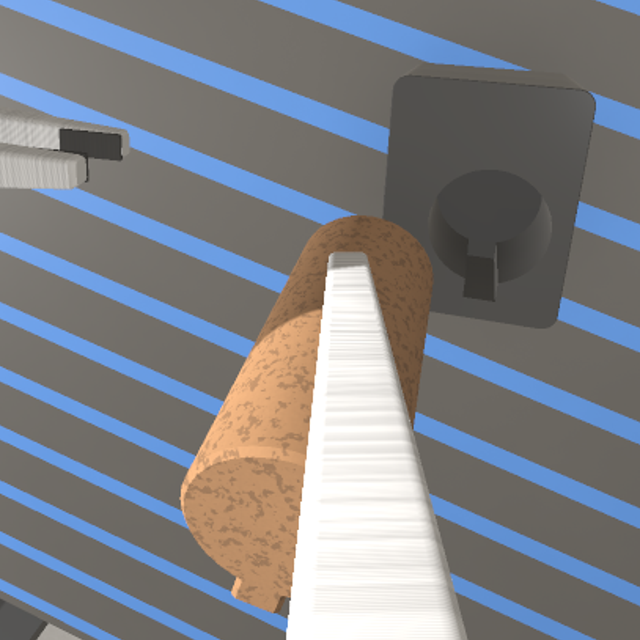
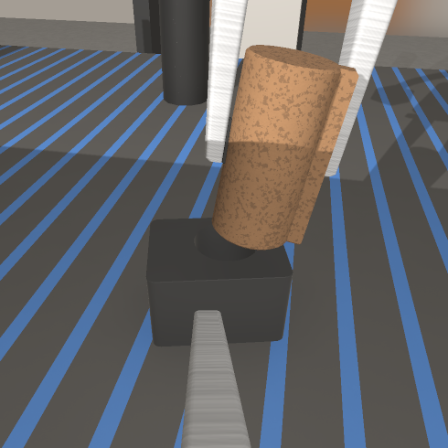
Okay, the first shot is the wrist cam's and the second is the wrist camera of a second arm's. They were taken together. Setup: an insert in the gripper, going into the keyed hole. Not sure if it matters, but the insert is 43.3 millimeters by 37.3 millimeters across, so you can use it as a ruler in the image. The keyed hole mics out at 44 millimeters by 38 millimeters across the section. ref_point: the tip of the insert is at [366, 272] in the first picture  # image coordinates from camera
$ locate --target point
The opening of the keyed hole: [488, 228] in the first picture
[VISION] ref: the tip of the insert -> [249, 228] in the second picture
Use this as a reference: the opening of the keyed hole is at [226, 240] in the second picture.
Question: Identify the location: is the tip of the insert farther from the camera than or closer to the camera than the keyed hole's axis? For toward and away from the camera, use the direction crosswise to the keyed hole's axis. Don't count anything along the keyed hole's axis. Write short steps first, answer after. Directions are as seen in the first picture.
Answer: The first picture: tip at [366, 272], keyed hole at [488, 228]
The second picture: tip at [249, 228], keyed hole at [226, 240]
Let g be the gap along the axis, d the offset away from the first picture's camera, and s the offset to the right in the first picture
s ≈ -31.6 mm
In the first picture it looks 12.9 mm out along the axis: 0.33 g + 0.91 d + 0.23 s = 12.9
In the second picture it looks 6.3 mm out along the axis: 0.81 g + 0.59 s = 6.3
Solving: g = 30.8 mm, d = 11.0 mm
Answer: Farther
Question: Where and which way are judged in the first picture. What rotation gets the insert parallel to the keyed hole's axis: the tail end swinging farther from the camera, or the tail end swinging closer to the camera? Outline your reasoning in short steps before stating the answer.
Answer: If it were straight, the insert would be seen about 26° from end-on
It's seen about 35° from end-on
Its tail end leans 35 - 26 = 9° farther from the camera, so its tip points closer to the camera
Answer: Closer
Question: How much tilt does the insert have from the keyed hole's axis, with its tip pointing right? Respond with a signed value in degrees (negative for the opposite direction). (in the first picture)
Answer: -3
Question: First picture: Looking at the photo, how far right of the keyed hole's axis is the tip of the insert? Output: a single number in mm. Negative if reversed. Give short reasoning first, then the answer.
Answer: Tip at [366, 272], keyed hole at [488, 228]
Gap along the axis ≈ 30.9 mm
Pushed straight in, it lands at [384, 234]
Its miss has a component of 99.3 px left
Scale that way ≈ 3.14 px/mm
Offset = 99.3 / 3.14 = 31.6 mm
Answer: -31.6
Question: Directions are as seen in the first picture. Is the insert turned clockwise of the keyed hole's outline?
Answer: Yes.
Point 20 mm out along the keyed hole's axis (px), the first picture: [488, 251]
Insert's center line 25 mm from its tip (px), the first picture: [348, 328]
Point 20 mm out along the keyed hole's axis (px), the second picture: [227, 211]
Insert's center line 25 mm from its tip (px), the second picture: [261, 181]
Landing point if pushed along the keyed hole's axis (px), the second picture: [246, 277]
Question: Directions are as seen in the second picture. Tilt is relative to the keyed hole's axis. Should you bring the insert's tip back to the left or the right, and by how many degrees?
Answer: The right, 9°
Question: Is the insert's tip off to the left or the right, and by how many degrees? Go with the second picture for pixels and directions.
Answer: The left, 9°
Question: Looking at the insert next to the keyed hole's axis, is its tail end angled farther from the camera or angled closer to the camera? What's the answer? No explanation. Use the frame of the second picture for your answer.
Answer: Farther
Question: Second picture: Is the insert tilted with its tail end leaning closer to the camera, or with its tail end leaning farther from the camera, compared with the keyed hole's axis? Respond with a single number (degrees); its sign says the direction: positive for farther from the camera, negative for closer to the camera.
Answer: 3
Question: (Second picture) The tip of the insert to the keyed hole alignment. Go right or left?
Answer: Left
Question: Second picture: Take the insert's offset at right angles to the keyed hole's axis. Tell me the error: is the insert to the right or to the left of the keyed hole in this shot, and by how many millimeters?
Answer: To the right, 11.6 millimeters
